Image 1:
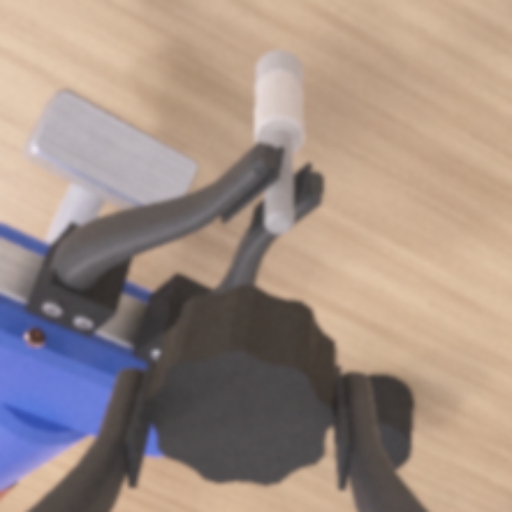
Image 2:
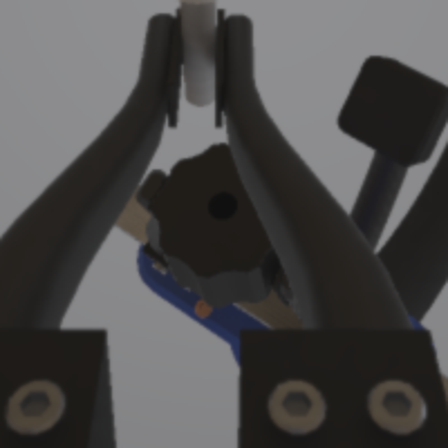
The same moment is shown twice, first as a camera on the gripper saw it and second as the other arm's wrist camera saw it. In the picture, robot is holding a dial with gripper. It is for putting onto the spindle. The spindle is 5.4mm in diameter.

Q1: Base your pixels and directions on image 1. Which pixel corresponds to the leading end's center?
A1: (250, 353)
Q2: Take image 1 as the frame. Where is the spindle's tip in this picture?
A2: (279, 225)
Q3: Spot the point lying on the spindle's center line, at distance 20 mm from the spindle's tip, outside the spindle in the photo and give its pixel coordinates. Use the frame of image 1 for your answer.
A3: (279, 302)
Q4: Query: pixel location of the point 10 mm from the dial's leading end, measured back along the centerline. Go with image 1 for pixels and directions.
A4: (243, 398)
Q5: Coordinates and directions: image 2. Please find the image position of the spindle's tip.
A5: (200, 96)
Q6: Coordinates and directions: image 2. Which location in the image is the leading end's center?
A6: (222, 205)
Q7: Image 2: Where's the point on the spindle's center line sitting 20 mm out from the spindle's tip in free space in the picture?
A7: (202, 161)
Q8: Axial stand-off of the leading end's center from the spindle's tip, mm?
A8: 31 mm
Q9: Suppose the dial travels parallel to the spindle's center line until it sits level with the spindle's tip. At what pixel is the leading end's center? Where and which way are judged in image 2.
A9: (223, 109)
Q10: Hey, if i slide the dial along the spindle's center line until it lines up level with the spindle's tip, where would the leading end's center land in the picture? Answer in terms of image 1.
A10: (254, 225)
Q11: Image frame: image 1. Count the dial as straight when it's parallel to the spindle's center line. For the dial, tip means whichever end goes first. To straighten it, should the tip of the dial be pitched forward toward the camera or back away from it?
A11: The tip should be pitched forward toward the camera.
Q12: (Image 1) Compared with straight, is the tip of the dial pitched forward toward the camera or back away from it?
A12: The tip is pitched back away from the camera.
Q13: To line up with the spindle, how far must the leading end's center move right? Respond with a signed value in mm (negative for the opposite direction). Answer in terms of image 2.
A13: -4
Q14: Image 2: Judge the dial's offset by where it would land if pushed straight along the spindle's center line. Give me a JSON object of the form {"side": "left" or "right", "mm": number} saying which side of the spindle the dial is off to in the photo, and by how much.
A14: {"side": "right", "mm": 4}
